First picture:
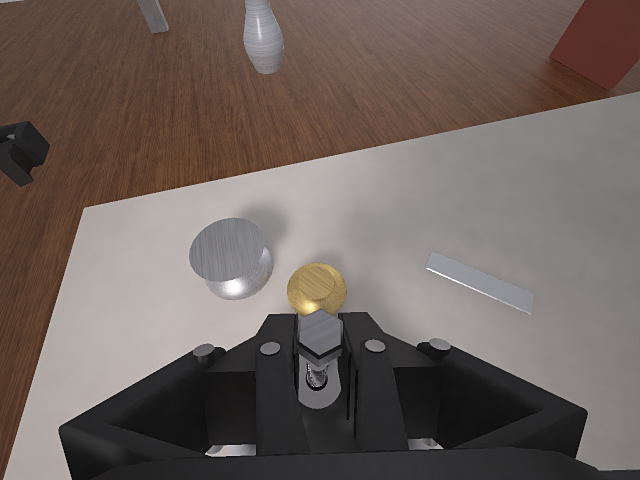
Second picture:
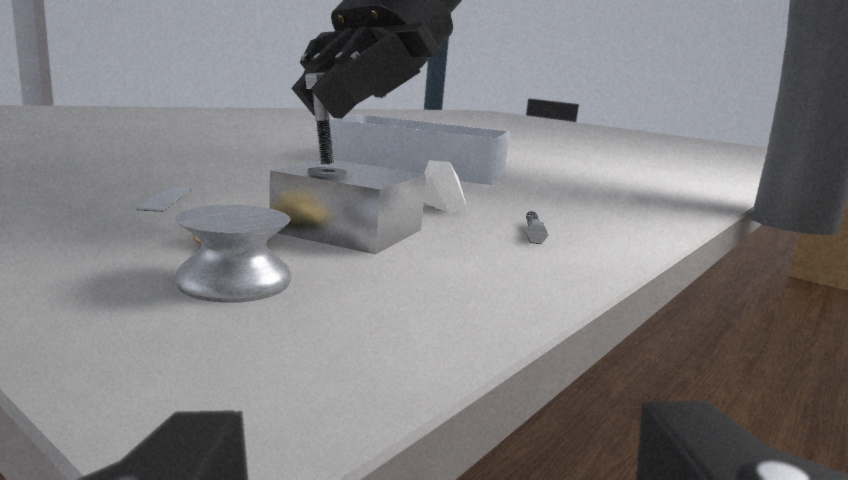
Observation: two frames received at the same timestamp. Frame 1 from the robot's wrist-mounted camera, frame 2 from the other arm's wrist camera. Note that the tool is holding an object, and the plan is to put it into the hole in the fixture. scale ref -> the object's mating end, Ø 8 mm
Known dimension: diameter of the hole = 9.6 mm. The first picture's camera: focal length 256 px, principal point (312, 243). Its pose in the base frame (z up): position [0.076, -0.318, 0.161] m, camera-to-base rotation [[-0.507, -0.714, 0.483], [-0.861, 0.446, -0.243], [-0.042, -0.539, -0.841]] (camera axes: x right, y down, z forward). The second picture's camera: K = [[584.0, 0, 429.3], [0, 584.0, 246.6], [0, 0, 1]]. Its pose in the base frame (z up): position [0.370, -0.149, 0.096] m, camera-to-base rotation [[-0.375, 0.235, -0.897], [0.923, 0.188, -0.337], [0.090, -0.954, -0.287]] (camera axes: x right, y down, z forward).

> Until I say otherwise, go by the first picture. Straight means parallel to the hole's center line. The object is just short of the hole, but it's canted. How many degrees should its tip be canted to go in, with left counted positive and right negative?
-3°

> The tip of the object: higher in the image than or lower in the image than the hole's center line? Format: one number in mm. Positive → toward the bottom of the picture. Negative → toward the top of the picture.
0

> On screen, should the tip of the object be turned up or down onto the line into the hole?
up

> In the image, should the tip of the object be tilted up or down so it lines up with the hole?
up
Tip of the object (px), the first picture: (316, 376)
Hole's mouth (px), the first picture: (316, 378)
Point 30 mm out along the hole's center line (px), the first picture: (314, 369)
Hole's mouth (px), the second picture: (327, 170)
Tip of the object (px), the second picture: (327, 163)
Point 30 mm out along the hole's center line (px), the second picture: (329, 116)
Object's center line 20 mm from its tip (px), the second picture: (323, 127)
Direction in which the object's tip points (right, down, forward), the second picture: [0.05, 0.94, 0.33]
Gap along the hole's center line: 4 mm
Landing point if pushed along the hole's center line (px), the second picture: (327, 170)
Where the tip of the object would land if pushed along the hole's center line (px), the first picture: (316, 377)

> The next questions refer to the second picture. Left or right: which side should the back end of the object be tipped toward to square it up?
Right
